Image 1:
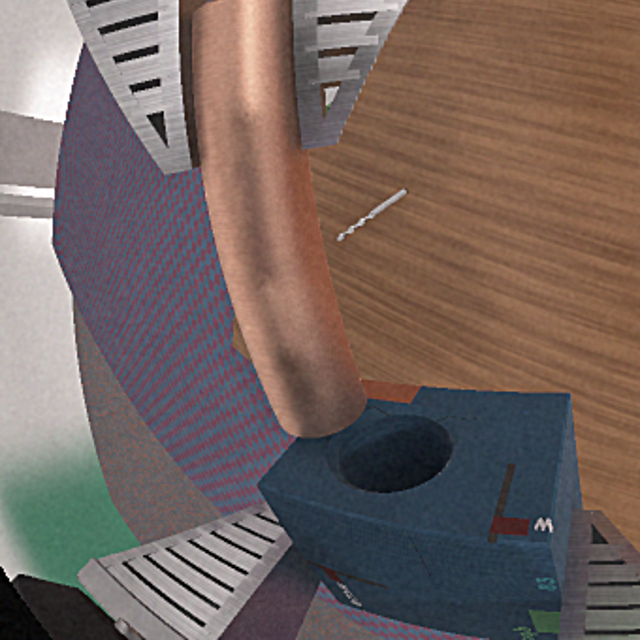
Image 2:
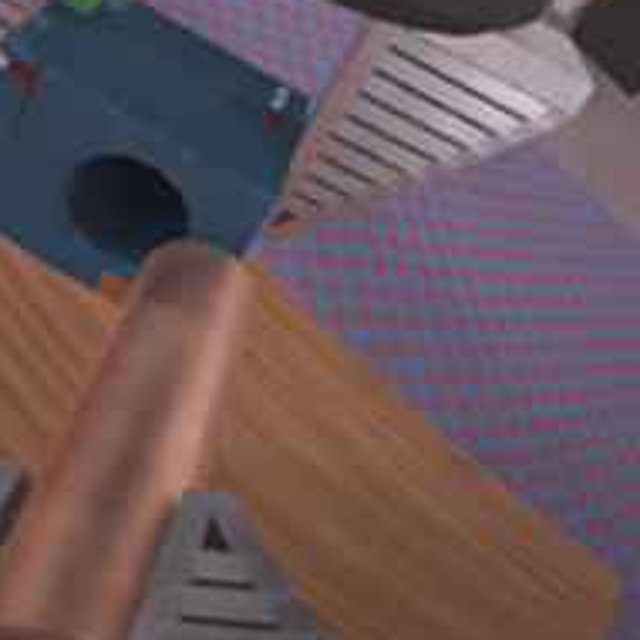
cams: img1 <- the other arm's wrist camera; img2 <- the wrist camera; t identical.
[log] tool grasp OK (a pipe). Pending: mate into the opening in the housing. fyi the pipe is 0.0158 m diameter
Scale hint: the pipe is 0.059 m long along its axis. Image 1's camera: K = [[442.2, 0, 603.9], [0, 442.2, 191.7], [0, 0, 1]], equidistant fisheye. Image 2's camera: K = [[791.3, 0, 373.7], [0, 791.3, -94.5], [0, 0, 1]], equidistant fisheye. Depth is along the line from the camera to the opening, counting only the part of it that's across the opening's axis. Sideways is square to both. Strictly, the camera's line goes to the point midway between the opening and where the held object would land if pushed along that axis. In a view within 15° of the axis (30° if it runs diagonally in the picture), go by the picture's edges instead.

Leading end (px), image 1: (321, 406)
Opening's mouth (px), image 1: (391, 443)
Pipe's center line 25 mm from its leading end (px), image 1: (273, 258)
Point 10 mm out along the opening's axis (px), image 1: (372, 389)
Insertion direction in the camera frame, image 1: [0.04, 0.98, 0.17]
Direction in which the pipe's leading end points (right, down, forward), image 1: [0.05, 0.98, 0.21]
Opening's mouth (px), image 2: (124, 217)
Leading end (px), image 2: (198, 288)
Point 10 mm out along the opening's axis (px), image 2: (98, 258)
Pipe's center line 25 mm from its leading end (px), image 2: (150, 414)
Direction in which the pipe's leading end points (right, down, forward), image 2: [0.03, -0.15, 0.99]
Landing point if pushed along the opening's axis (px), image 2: (203, 275)
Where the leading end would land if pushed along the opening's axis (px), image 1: (327, 421)
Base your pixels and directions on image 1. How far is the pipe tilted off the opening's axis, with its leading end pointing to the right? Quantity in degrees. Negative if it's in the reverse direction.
2
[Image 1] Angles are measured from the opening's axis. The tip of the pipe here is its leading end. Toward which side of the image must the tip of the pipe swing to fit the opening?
Left
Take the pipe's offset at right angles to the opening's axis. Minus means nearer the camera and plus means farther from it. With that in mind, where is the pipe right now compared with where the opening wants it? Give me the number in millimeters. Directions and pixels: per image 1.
+10.6 mm
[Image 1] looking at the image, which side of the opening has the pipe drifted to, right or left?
left
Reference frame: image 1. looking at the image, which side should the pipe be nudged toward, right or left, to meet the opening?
right
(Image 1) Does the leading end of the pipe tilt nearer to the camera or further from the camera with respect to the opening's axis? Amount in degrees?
Further, 2°
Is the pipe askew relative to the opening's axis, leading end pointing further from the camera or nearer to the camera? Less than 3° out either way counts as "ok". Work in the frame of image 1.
ok
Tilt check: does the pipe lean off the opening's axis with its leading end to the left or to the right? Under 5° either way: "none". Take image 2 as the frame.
none
